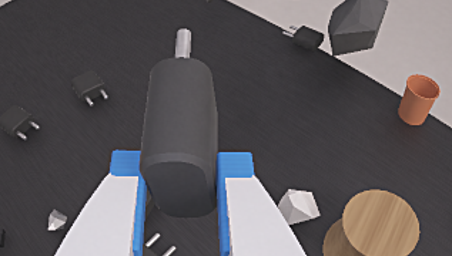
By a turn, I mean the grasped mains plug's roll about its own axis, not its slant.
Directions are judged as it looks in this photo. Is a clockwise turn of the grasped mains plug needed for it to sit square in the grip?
Yes
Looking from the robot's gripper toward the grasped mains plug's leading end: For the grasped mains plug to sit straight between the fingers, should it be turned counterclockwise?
No
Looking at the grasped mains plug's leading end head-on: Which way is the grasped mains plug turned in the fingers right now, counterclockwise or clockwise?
Clockwise
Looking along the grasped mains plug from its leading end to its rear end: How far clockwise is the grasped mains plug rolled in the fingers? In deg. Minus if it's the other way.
9.4
